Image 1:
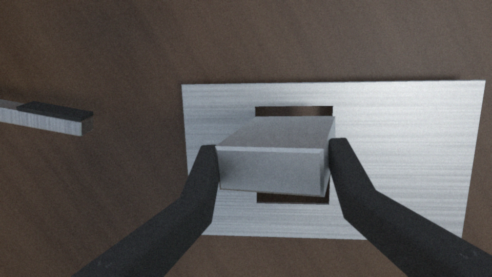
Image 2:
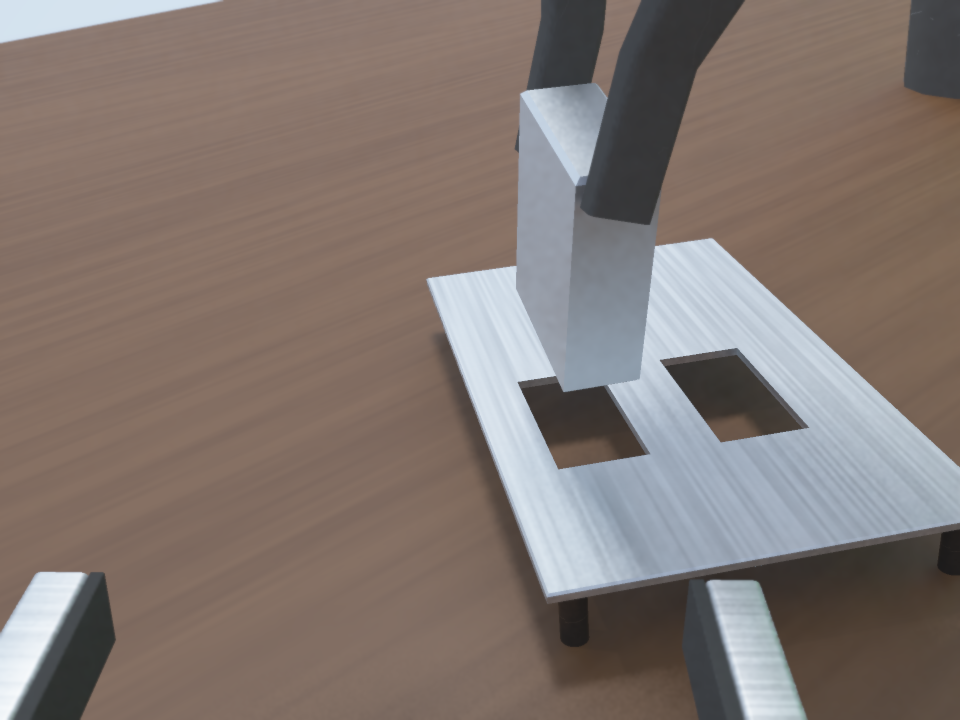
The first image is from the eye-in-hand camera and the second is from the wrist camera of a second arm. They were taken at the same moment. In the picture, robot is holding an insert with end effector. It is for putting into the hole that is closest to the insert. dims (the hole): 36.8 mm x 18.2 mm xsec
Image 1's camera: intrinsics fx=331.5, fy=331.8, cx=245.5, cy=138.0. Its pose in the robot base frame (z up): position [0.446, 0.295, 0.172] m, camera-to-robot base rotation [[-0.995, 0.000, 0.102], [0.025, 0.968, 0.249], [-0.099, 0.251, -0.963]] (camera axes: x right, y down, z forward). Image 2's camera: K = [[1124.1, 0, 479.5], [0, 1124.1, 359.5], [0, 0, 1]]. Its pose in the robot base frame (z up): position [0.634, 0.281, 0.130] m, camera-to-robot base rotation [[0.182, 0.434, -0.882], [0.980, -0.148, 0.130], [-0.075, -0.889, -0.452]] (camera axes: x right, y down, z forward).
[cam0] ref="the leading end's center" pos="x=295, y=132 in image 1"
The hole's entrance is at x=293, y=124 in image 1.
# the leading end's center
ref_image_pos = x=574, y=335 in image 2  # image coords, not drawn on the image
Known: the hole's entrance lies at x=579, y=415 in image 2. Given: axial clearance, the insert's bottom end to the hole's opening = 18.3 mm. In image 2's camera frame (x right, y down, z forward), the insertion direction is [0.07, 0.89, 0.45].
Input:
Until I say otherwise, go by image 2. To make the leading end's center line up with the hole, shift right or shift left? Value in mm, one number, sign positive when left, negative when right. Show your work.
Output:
Leading end at x=574, y=335, hole at x=579, y=415
Gap along the axis ≈ 18.3 mm
Pushed straight in, it lands at x=577, y=415
Its miss has a component of 1.9 px left
Scale that way ≈ 4.9 px/mm
Offset = 1.9 / 4.9 = 0.4 mm
Final answer: -0.4
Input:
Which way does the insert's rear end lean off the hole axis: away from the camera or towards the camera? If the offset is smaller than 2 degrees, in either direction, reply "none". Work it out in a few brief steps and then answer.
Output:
If it were straight, the insert would be seen about 64° from end-on
It's seen about 52° from end-on
Its rear end leans 64 - 52 = 12° towards the camera, so its leading end points away from the camera
Final answer: Towards
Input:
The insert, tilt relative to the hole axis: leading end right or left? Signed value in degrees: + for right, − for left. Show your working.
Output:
Leading end at x=574, y=335
30 mm back along its center line: x=582, y=205
If it were straight, that would be at x=568, y=190
The difference has a component of 13.7 px right
At about 5.49 px/mm, that's 13.7 / 5.49 = 2.5 mm
Its rear end leans asin(2.5 / 30) = 5° that way, so its leading end points left
Final answer: -5
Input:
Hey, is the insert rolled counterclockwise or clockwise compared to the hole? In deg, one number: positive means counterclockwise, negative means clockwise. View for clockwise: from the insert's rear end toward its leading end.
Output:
3
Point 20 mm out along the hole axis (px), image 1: x=295, y=134
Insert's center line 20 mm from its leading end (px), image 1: x=285, y=146
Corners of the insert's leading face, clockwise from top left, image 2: x=521, y=294, x=581, y=285, x=632, y=380, x=566, y=391
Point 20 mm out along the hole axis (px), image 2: x=576, y=327
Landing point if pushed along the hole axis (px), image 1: x=293, y=124
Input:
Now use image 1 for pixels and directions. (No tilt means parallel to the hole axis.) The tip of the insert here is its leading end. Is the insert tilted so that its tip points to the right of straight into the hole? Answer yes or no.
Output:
yes
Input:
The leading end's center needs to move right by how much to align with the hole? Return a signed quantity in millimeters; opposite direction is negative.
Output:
0.0
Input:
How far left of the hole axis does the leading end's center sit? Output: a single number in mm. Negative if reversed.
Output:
0.0
